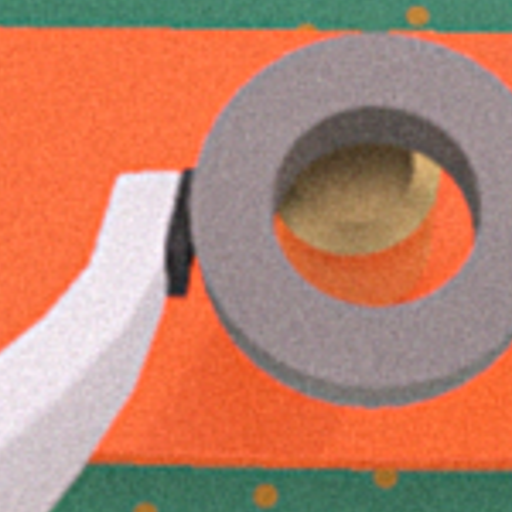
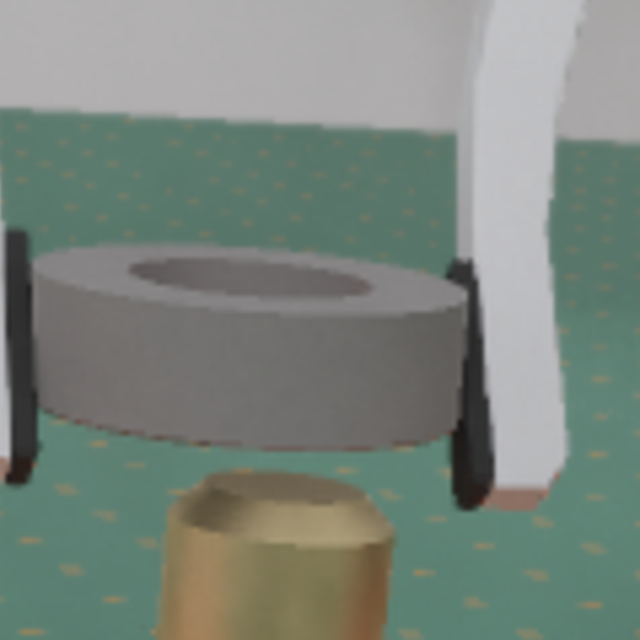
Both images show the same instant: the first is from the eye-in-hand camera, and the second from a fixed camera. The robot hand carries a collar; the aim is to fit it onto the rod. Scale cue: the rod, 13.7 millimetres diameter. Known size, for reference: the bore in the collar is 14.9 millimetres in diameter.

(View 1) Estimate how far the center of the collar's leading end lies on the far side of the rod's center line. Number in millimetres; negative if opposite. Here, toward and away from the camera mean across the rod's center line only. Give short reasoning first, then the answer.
View 1: lower end at (373, 236), rod at (352, 163)
View 2: lower end at (241, 410), rod at (285, 486)
Let g be the gap along the axis, d the offset away from view 1's camera, and s the offset to the right in view 1
s ≈ 1.6 mm
In view 1 it looks -5.5 mm out along the axis: 0.33 g + 0.94 d - 0.02 s = -5.5
In view 2 it looks 4.3 mm out along the axis: 0.98 g - 0.18 d - 0.04 s = 4.3
Solving: g = 3.2 mm, d = -6.9 mm
=> -6.9

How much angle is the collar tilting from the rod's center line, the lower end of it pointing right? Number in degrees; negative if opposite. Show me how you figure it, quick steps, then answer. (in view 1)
Lower end at (373, 236)
10 mm back along its center line: (377, 195)
If it were straight, that would be at (374, 194)
The difference has a component of 3.4 px right
At about 14.42 px/mm, that's 3.4 / 14.42 = 0.2 mm
Its top leans asin(0.2 / 10) = 1° that way, so its lower end points left
=> -1

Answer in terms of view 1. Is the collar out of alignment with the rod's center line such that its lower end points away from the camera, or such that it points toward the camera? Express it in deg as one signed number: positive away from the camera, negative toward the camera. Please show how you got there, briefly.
If it were straight, the collar would be seen about 17° from end-on
It's seen about 17° from end-on
Its top leans 17 - 17 = 0°
=> 0
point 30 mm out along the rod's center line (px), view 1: (351, 5)
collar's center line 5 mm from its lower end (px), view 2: (247, 327)
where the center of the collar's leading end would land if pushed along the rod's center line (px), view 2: (236, 461)
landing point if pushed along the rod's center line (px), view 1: (372, 248)
